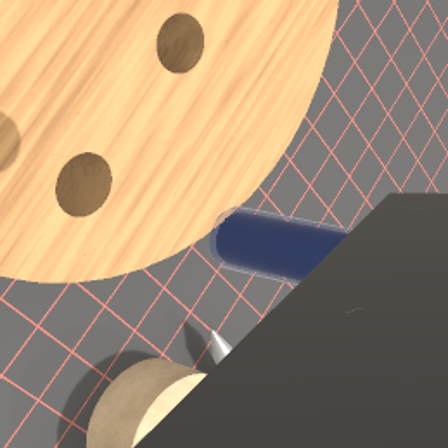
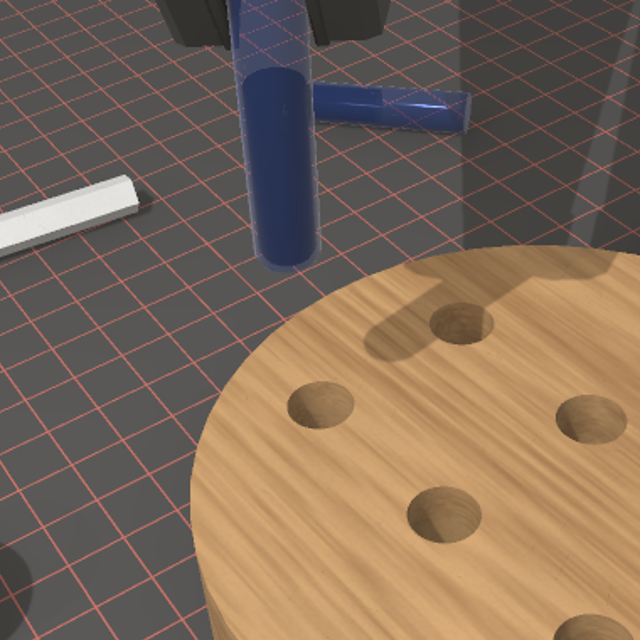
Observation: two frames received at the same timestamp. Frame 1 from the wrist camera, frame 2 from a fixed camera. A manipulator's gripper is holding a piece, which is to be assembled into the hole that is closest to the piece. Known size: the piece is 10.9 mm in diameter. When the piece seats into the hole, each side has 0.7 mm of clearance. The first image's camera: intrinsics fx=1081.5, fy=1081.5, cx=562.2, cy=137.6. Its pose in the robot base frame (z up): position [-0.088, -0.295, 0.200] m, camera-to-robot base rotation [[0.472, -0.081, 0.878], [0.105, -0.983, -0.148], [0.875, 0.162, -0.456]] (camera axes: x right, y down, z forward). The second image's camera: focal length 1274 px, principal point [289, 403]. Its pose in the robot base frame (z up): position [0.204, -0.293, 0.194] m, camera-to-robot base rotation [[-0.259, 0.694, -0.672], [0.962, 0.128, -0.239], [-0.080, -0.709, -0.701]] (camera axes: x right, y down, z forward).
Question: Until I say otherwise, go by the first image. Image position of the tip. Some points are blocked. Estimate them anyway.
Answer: [229, 236]

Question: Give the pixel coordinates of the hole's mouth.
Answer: [84, 184]

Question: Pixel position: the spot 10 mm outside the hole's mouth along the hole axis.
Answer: [121, 194]

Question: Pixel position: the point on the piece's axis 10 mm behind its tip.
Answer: [274, 246]

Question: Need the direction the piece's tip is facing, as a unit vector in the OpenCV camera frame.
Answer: [-0.90, -0.13, 0.42]

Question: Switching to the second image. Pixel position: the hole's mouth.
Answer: [320, 404]

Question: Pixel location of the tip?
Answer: [288, 253]

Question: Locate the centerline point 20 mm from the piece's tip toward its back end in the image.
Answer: [279, 151]

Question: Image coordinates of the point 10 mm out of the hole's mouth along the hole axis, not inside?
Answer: [317, 364]

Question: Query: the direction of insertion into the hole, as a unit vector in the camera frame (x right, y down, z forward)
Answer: [0.08, 0.71, 0.70]

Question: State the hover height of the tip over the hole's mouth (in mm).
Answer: 35.8

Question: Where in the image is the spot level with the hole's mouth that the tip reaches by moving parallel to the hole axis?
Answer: [304, 408]

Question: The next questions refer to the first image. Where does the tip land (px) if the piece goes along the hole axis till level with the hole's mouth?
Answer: [90, 198]

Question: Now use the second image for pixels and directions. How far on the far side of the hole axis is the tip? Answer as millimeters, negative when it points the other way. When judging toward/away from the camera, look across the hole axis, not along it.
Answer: -0.6

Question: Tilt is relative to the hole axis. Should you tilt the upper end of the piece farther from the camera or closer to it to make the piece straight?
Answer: farther

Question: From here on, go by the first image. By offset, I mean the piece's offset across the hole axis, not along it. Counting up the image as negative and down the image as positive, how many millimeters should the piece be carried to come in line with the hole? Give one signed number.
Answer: -2.1 mm

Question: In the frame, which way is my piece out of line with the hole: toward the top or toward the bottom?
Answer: bottom
